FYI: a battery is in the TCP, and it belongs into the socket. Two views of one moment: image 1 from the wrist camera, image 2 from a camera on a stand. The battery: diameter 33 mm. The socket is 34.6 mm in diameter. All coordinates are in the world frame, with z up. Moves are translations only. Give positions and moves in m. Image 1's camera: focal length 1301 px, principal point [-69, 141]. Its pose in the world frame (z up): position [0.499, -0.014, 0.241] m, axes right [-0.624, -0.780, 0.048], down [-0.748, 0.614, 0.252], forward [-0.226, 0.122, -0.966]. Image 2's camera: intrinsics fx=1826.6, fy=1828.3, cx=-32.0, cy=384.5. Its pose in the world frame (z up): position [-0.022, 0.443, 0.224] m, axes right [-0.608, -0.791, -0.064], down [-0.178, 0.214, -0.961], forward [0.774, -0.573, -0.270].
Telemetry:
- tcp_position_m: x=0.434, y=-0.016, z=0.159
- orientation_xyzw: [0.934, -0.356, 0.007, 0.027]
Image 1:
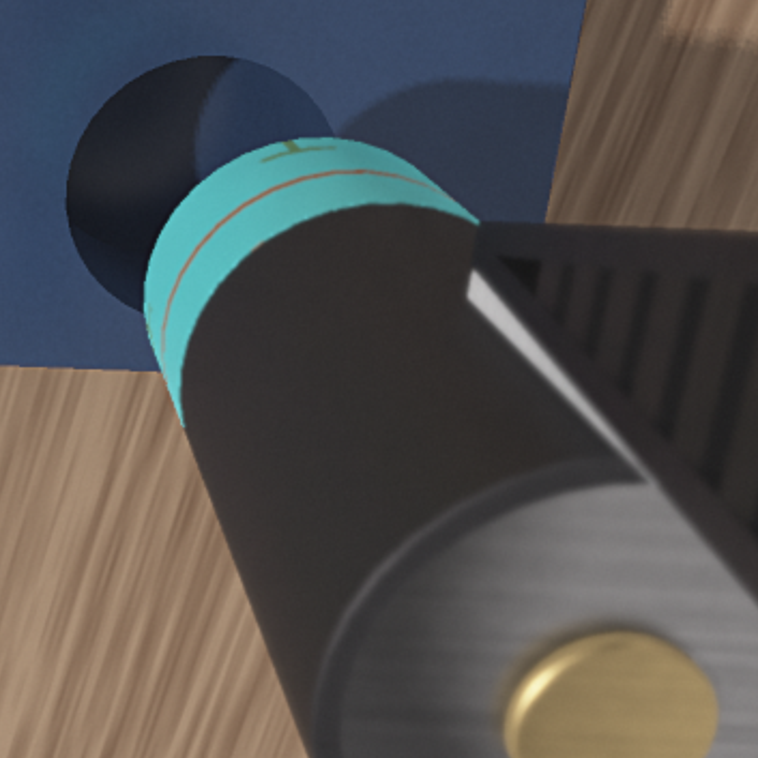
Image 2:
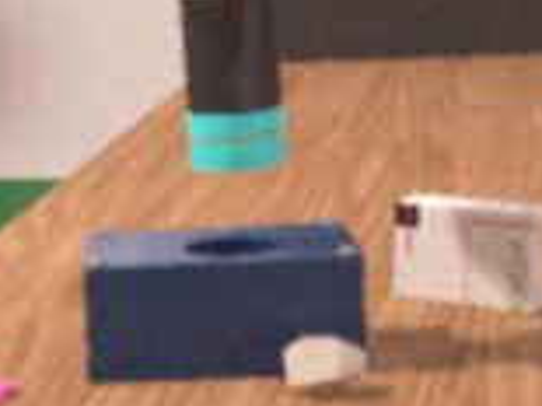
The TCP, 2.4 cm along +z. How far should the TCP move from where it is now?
x=0.000, y=0.000, z=0.024

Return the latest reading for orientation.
[0.934, -0.356, 0.007, 0.027]
